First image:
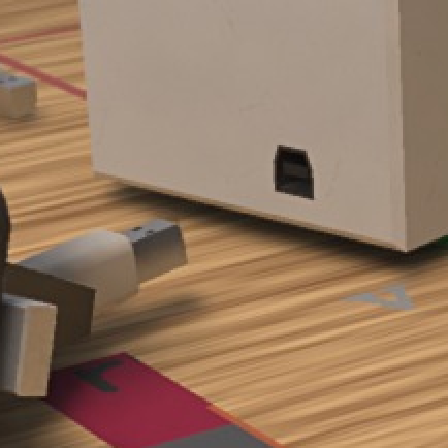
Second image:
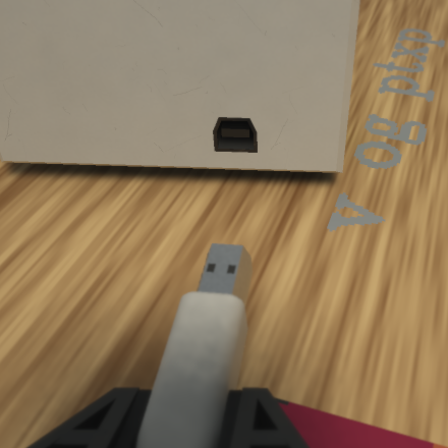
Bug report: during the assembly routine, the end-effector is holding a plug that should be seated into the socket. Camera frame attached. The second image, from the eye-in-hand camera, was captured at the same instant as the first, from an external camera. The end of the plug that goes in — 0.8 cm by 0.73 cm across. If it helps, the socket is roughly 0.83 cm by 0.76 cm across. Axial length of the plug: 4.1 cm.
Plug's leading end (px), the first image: (171, 239)
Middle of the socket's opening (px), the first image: (293, 171)
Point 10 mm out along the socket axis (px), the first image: (256, 185)
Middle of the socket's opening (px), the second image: (235, 135)
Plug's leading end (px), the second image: (229, 256)
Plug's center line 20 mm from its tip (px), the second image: (205, 355)
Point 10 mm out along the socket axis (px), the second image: (230, 161)
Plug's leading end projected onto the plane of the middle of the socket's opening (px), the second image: (246, 147)
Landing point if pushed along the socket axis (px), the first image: (303, 190)
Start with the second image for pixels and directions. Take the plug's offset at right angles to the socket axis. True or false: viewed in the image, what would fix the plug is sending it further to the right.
False
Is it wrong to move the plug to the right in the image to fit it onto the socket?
Yes
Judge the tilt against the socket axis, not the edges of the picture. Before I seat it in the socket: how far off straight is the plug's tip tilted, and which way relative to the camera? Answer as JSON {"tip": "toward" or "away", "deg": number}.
{"tip": "toward", "deg": 5}
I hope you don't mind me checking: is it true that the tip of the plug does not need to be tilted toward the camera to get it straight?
Yes
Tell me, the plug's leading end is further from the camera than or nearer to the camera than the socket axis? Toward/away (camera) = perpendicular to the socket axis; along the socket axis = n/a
Further
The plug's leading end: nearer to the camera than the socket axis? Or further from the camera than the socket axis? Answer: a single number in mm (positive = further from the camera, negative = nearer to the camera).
+3
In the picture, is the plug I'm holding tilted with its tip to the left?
No
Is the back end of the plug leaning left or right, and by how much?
Left, 4°
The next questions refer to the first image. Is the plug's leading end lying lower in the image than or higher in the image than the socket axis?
Lower
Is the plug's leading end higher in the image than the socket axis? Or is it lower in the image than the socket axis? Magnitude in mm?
Lower, 4 mm
